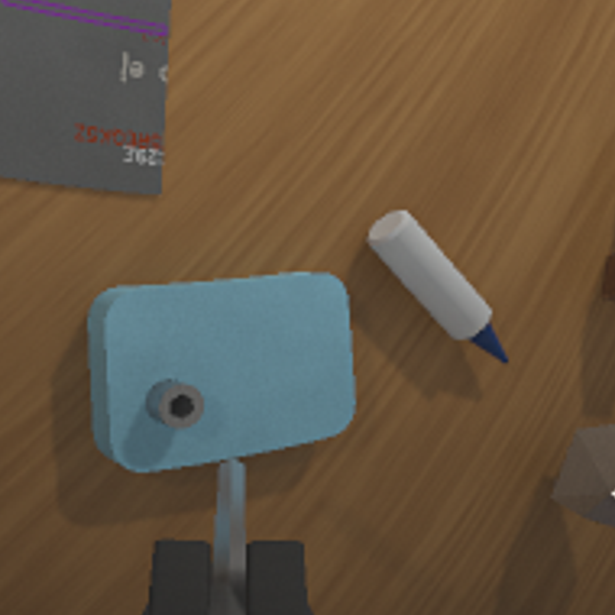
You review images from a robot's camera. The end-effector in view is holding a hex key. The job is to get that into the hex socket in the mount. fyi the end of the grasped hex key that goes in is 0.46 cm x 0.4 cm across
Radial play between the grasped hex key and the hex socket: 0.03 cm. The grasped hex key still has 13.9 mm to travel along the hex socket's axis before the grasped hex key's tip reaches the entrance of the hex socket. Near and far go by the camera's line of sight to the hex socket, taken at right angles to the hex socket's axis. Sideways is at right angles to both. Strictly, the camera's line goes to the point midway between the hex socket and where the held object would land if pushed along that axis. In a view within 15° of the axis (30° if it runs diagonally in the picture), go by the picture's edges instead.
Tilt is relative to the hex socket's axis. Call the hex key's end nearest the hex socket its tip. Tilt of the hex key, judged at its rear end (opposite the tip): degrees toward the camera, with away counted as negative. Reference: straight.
25°

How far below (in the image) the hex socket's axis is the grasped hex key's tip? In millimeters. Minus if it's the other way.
7.6

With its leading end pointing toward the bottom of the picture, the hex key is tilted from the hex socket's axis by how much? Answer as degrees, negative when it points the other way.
-18

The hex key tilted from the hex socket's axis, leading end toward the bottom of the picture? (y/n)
No

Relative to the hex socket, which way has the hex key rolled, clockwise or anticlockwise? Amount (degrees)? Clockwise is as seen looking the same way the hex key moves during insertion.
Can't tell exactly from this view: probably between 28 degrees clockwise and 5 degrees anticlockwise. I'd look again from closer, or from another side.

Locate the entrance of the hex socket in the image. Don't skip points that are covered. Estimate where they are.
(181, 406)

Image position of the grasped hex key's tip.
(231, 469)

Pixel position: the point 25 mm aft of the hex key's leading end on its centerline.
(230, 525)

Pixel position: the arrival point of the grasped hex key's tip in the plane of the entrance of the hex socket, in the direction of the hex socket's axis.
(192, 452)
